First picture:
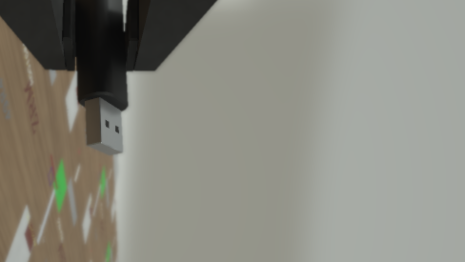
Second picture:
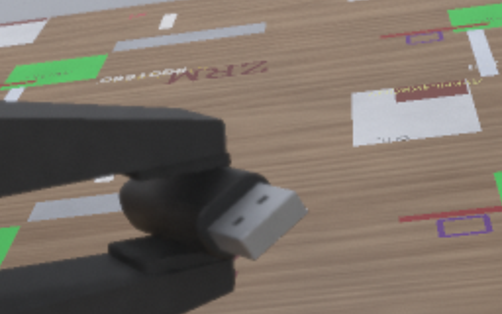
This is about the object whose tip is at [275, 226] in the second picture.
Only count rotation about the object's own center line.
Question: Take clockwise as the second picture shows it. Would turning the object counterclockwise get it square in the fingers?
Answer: No
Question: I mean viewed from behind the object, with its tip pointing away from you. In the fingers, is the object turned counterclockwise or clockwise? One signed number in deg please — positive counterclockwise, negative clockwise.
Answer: -30
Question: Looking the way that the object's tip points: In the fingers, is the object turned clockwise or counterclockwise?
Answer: Clockwise
